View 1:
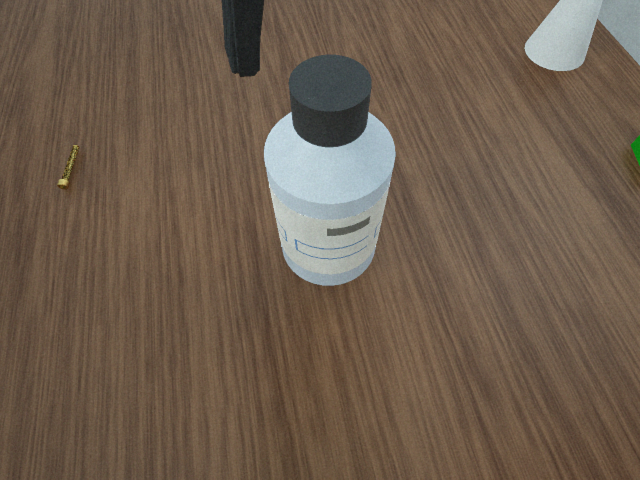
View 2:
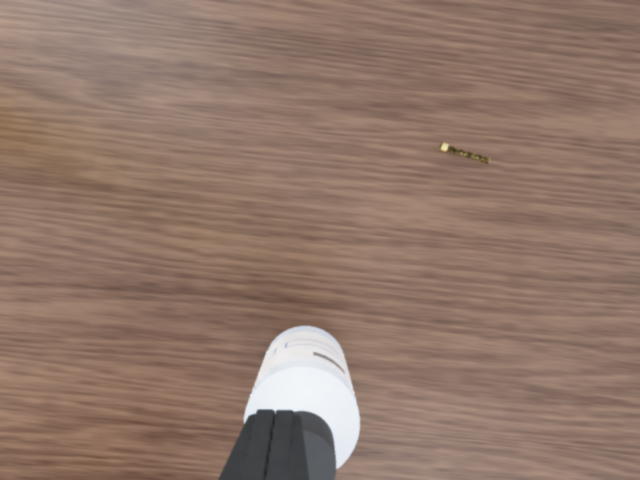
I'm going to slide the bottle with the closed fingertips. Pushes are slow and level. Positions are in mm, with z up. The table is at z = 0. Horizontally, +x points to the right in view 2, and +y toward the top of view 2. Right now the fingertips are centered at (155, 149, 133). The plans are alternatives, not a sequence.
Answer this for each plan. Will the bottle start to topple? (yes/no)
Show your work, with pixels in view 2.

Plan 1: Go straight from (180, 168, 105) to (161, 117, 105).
Center of mass: (303, 396)
Path: (346, 338) to (297, 465)
The push is 105 mm up, and the edge of the base is 27 mm past the center of mass.
Tipping takes table friction over about 0.3, and most tables have more.
Answer: yes

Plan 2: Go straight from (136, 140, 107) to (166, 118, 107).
Center of mass: (303, 396)
Path: (234, 410) to (309, 466)
The push is 107 mm up, and the edge of the base is 27 mm past the center of mass.
Tipping takes table friction over about 0.3, and most tables have more.
Answer: yes
